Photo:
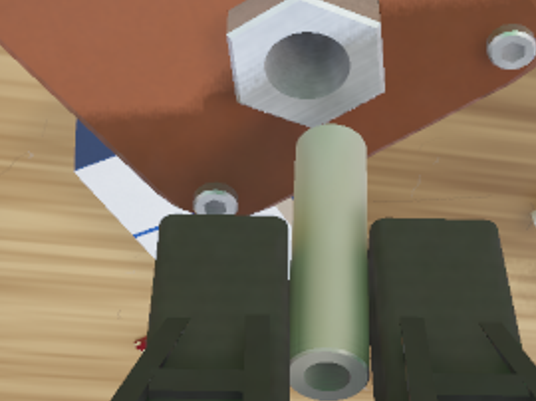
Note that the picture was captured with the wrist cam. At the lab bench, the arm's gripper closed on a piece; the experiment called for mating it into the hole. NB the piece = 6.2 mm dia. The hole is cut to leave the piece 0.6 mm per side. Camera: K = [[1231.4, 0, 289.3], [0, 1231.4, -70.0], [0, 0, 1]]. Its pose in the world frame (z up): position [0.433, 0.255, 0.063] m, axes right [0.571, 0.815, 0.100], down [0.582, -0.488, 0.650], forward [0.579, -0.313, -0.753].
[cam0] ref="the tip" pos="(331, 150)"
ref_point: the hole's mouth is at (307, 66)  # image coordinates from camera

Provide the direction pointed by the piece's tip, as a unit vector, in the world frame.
[0.17, 0.05, -0.98]

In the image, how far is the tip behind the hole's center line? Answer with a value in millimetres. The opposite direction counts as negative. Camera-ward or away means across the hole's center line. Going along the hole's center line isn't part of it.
7

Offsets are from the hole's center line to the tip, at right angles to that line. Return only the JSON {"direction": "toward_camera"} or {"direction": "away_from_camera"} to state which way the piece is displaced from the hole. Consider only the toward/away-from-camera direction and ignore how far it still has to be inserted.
{"direction": "away_from_camera"}

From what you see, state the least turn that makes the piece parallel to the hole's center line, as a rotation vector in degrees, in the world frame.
[-3, 0, -1]

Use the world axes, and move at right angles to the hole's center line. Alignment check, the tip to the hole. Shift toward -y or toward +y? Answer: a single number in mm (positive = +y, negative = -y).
2

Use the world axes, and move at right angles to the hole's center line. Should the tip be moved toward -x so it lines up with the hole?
Yes

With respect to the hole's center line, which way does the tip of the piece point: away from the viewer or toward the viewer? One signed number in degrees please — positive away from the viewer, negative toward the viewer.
-2

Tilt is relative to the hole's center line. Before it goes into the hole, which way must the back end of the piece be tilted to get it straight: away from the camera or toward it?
The back end must be tilted 2° toward the camera.

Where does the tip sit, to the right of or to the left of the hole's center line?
Right

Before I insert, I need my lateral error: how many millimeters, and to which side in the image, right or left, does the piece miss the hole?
2 mm, right
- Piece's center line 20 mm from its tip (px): (327, 342)
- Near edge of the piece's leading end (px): (330, 124)
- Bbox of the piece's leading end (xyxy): [296, 124, 366, 175]
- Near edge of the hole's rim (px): (306, 32)
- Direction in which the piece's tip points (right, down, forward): [0.04, -0.57, 0.82]
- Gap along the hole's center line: 3 mm
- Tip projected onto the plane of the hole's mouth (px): (330, 127)
